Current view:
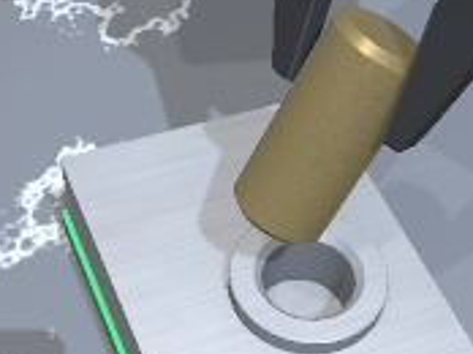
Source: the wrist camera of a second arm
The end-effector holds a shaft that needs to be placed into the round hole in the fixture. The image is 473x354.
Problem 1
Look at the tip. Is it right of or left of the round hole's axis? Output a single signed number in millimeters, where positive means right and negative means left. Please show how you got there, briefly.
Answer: Tip at (274, 215), round hole at (309, 273)
Gap along the axis ≈ 21.0 mm
Pushed straight in, it lands at (267, 270)
Its miss has a component of 42.3 px left
Scale that way ≈ 4.14 px/mm
Offset = 42.3 / 4.14 = 10.2 mm
Final answer: -10.2
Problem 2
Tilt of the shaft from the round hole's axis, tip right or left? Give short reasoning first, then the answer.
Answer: Tip at (274, 215)
30 mm back along its center line: (343, 105)
If it were straight, that would be at (287, 118)
The difference has a component of 52.5 px right
At about 5.03 px/mm, that's 52.5 / 5.03 = 10.4 mm
Its rear end leans asin(10.4 / 30) = 20° that way, so its tip points left
Final answer: Left
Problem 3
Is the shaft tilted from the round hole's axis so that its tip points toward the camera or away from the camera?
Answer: Toward
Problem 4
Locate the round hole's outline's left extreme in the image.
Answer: (262, 265)
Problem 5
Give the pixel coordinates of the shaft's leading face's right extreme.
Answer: (310, 234)
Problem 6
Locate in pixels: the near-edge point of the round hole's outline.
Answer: (303, 312)
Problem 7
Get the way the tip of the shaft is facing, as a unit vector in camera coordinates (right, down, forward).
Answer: [-0.49, 0.68, 0.55]
